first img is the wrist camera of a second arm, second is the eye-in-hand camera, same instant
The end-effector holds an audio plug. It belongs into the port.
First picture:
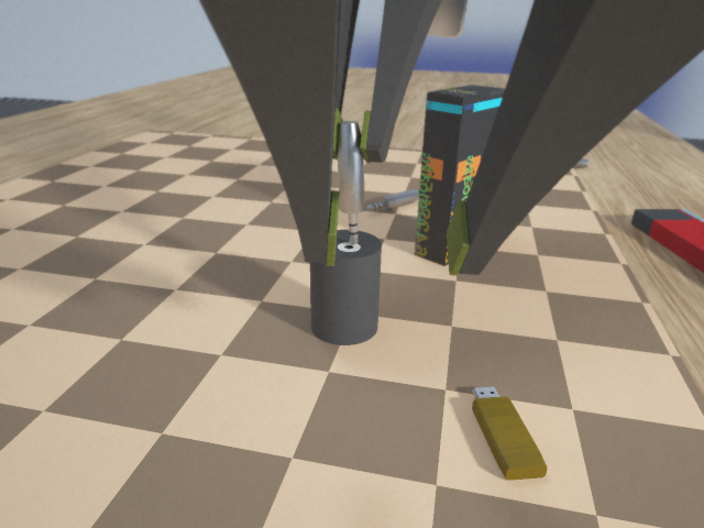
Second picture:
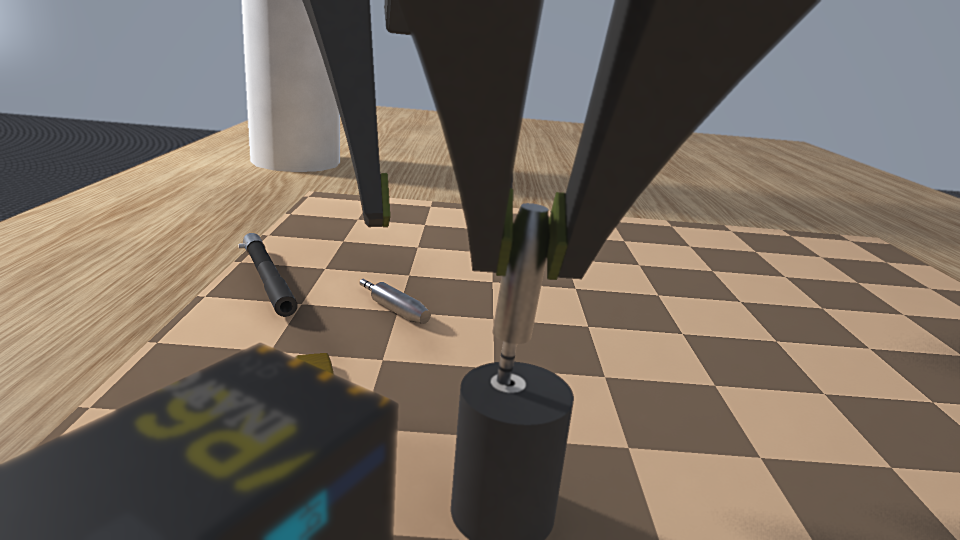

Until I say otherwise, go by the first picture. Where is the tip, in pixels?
(353, 243)
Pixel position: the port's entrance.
(349, 247)
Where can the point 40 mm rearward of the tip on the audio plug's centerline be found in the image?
(349, 140)
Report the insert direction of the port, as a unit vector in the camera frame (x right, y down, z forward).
[-0.02, 0.90, 0.44]
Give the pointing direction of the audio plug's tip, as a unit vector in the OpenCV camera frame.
[0.04, 0.90, 0.42]
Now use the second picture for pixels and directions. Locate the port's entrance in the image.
(508, 382)
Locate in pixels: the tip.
(502, 383)
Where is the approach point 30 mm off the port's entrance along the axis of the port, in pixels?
(520, 274)
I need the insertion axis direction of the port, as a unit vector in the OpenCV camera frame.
[-0.08, 0.93, 0.37]
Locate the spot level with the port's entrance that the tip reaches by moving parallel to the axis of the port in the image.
(502, 386)
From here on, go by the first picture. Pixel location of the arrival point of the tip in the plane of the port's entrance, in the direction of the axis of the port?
(353, 245)
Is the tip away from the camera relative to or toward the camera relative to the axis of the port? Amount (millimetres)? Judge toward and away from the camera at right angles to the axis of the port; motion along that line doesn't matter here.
away, 1.5 mm
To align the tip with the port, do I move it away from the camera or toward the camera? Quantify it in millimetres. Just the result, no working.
toward, 1.5 mm
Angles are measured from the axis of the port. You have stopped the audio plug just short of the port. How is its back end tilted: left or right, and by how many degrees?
Left, 3°
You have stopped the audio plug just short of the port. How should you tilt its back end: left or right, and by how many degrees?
Right, 3°
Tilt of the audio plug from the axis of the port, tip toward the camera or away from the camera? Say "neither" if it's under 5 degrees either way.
neither
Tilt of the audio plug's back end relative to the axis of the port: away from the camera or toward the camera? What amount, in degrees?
away, 1 degree
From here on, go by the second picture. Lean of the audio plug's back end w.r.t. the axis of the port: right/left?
right
